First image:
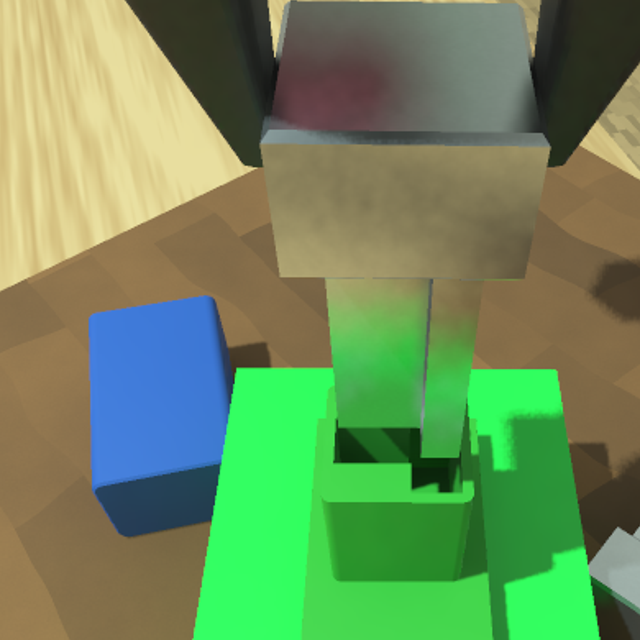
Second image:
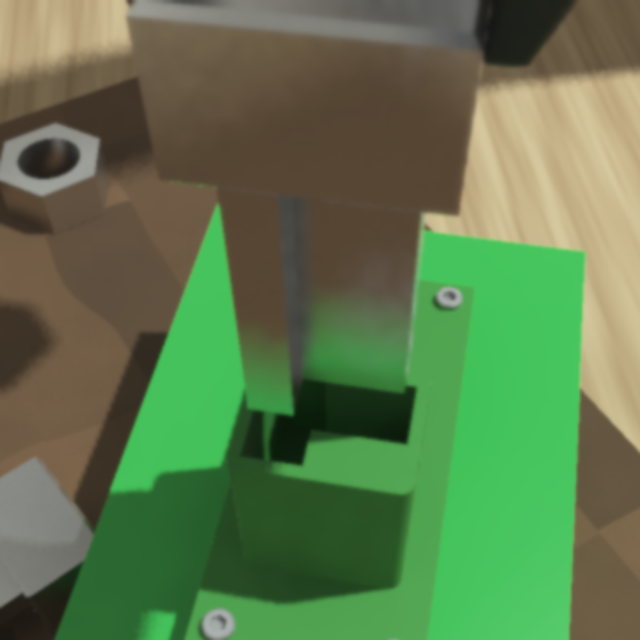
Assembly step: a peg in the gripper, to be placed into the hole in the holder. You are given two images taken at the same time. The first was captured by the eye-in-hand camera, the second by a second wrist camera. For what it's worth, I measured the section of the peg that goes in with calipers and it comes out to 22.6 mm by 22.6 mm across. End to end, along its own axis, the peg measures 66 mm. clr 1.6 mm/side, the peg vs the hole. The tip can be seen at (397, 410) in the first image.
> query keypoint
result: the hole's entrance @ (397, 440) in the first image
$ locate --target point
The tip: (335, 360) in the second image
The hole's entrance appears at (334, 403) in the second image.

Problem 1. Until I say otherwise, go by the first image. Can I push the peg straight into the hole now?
Yes. It's lined up and straight, so slide it straight in.
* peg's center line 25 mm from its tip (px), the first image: (399, 314)
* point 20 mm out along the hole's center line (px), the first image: (398, 375)
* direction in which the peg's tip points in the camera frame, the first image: [-0.01, 0.56, 0.83]
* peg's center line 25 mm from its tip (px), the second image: (335, 243)
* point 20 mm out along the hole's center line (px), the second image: (335, 323)
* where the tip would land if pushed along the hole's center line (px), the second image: (335, 400)
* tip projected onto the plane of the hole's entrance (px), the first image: (397, 442)
